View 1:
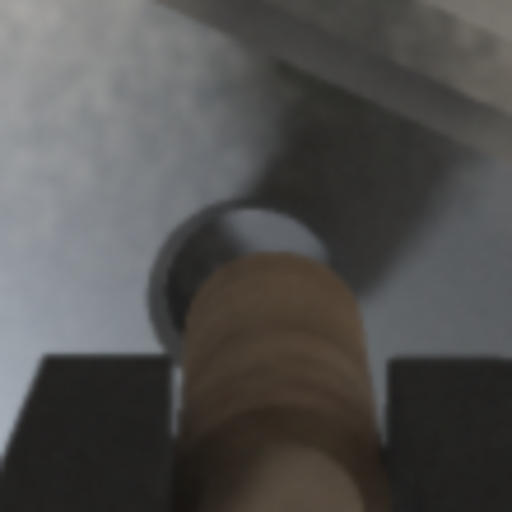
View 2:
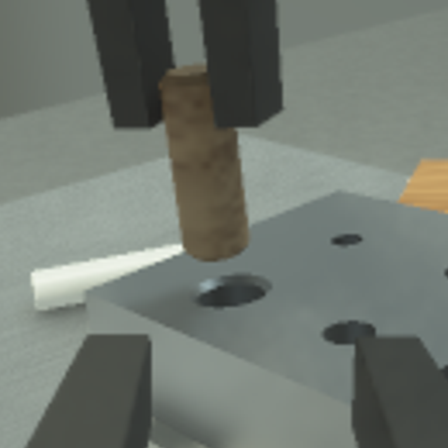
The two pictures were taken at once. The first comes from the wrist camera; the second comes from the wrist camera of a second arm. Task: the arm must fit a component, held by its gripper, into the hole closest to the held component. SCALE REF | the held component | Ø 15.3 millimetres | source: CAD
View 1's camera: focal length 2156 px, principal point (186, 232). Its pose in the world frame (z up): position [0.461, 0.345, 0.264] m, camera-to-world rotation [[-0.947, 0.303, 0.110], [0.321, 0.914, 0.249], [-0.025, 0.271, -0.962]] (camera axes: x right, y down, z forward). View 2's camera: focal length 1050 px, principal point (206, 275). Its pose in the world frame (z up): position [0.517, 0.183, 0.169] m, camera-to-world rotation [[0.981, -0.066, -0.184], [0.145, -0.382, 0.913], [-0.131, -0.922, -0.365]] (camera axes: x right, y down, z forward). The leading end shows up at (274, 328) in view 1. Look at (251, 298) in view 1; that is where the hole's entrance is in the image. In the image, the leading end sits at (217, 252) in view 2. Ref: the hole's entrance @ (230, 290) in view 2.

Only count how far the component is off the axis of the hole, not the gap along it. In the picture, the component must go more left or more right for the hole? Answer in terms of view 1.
More left

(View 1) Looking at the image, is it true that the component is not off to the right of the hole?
No

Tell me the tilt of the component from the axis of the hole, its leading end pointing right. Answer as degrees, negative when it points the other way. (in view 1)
0

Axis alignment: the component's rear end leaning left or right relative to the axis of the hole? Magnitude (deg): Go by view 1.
0°

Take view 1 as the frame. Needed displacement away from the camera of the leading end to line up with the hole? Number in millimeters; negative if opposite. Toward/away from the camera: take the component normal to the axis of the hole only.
0

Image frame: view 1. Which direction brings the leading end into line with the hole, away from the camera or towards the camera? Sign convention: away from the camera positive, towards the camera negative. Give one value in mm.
0
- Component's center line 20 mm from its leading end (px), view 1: (277, 409)
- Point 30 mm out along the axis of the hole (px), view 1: (253, 414)
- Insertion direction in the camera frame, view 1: [0.03, -0.27, 0.96]
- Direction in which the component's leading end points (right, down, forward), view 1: [0.03, -0.27, 0.96]
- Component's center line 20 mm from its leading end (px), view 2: (206, 167)
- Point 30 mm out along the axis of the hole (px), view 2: (213, 164)
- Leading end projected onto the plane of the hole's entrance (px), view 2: (222, 290)
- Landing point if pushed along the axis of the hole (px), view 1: (272, 296)

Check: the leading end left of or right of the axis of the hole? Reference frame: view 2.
Left
